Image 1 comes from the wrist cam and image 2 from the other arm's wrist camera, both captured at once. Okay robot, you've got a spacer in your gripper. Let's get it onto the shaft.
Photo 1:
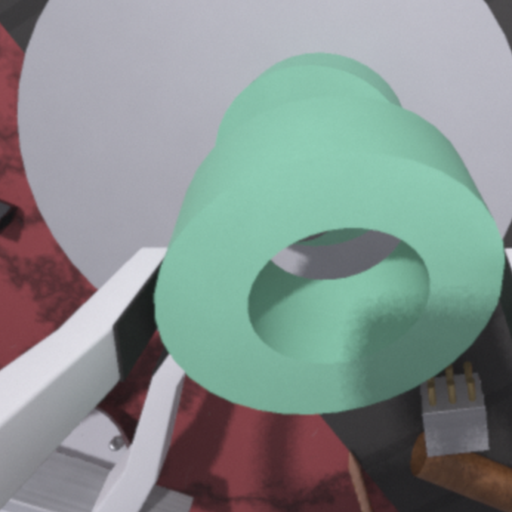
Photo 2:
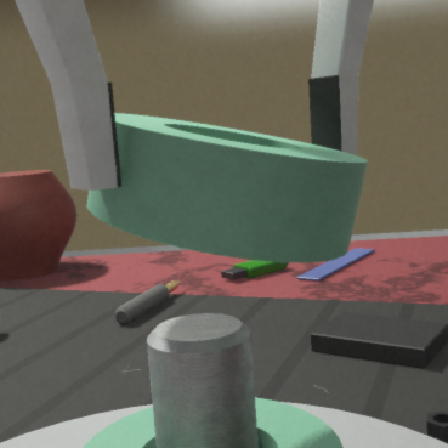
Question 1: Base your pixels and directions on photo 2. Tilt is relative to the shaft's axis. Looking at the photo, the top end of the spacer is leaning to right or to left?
right
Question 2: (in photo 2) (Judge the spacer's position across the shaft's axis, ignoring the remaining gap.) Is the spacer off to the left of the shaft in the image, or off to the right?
It's off to the right.
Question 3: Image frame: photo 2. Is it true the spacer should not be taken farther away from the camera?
Yes
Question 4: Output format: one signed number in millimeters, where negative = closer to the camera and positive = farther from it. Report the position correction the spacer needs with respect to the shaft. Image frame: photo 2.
-13.1
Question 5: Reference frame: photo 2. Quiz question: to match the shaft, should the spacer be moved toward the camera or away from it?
Toward it
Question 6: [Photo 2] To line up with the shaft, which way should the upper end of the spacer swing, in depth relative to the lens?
Away from the lens
